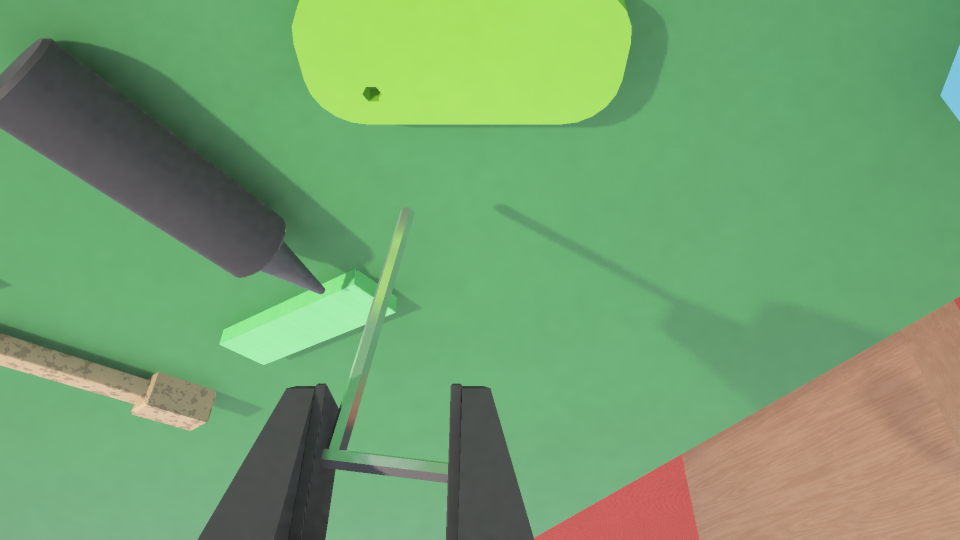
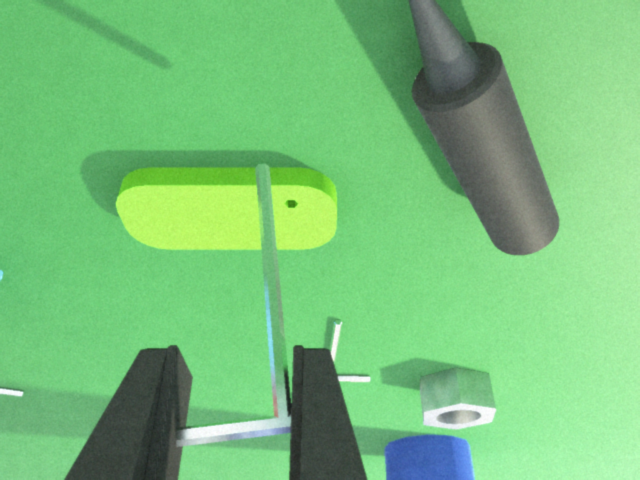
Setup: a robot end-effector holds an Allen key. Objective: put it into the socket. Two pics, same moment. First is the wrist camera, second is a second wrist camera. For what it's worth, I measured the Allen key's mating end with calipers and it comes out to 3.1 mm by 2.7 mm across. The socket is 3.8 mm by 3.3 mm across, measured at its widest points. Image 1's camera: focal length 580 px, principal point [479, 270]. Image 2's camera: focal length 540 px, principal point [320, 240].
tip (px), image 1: [407, 211]
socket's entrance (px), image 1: [372, 94]
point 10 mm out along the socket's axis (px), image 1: [366, 129]
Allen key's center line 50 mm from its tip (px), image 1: [343, 425]
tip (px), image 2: [262, 167]
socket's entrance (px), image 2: [291, 203]
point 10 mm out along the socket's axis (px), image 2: [290, 233]
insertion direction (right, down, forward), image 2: [0.00, -0.81, 0.59]
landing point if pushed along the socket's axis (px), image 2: [264, 138]
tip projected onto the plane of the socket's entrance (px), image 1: [410, 181]
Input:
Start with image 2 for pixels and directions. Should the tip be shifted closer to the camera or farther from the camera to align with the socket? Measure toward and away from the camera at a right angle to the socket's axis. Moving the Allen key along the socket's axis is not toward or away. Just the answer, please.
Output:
farther
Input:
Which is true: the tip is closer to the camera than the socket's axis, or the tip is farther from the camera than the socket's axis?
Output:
closer
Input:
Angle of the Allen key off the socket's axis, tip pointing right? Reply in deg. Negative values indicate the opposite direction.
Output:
-7
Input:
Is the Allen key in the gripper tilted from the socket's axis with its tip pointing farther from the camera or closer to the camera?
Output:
closer
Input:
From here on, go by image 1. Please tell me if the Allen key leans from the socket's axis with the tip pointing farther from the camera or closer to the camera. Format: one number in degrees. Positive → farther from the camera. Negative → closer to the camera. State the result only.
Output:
+4
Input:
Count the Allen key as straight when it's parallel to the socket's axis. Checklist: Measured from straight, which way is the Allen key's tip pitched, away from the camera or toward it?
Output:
The tip is pitched 4° away from the camera.
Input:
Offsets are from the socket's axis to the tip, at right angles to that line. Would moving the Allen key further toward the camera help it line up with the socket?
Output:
Yes
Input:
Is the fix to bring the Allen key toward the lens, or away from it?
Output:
Toward the lens, 21.7 mm.
